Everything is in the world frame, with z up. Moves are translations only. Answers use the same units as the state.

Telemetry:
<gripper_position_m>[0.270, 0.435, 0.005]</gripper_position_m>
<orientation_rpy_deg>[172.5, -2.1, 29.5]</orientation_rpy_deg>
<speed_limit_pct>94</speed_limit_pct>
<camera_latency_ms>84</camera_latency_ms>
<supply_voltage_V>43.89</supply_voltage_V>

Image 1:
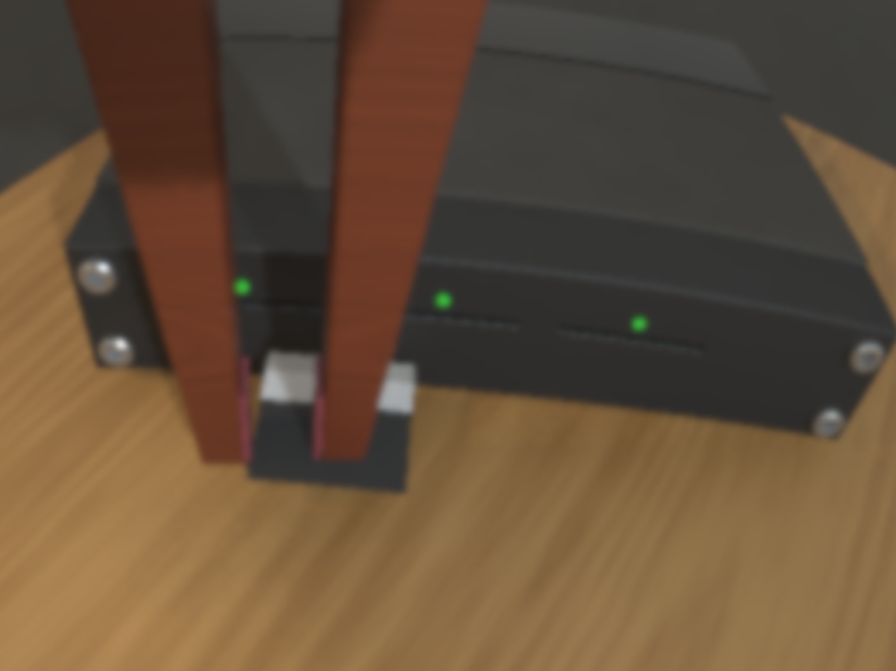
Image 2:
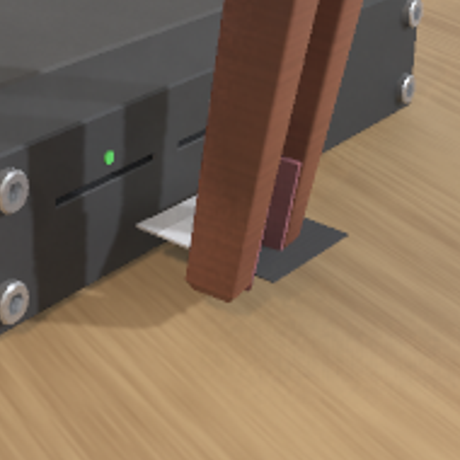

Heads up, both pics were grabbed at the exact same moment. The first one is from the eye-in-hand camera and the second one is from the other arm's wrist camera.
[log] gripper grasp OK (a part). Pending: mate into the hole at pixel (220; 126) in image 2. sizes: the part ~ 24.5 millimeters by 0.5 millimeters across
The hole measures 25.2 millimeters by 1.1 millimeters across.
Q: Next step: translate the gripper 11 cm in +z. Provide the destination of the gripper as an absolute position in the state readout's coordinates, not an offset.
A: [0.270, 0.435, 0.115]
